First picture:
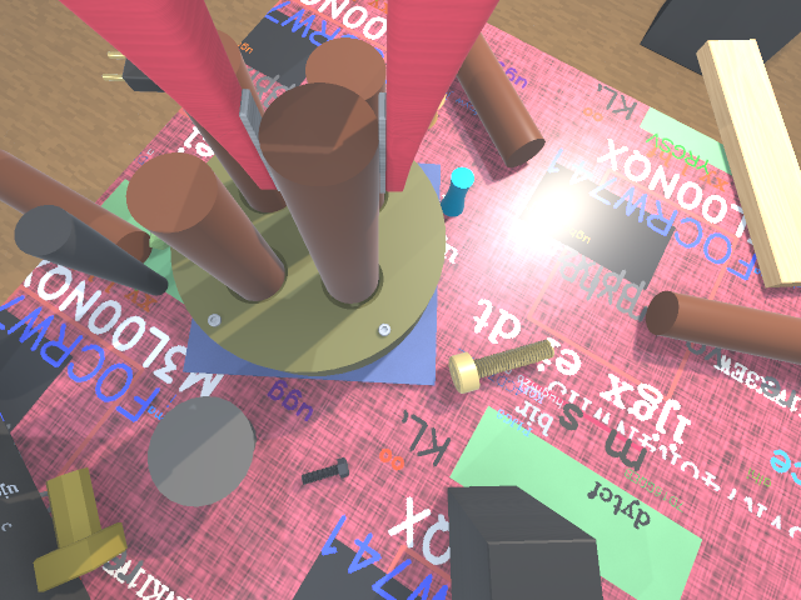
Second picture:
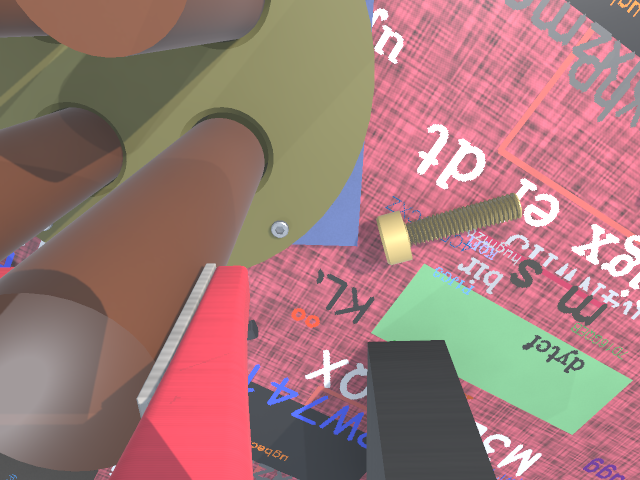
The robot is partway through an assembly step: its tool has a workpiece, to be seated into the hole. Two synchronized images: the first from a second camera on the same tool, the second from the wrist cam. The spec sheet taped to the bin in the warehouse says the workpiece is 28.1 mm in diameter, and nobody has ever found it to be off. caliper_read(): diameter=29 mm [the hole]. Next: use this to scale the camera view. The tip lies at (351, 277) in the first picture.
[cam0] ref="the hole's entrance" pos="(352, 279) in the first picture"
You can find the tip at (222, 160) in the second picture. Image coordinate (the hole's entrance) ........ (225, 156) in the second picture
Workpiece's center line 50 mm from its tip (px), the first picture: (342, 237)
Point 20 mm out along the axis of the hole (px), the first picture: (349, 266)
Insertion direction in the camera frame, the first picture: [-0.03, 0.23, 0.97]
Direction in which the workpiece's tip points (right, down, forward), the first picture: [-0.04, 0.23, 0.97]
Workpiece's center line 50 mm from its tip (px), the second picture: (182, 214)
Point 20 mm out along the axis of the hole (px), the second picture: (212, 173)
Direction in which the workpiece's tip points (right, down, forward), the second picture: [-0.01, -0.42, 0.91]
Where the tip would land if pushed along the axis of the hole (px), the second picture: (225, 157)
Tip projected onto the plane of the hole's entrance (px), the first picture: (351, 279)
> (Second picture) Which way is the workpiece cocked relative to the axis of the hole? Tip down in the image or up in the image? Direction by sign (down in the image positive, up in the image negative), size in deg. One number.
0.2
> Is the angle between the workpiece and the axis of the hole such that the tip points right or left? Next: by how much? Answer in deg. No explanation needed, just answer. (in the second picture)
Left, 0.5°
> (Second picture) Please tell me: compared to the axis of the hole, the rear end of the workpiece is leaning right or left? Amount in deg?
Right, 0.5°
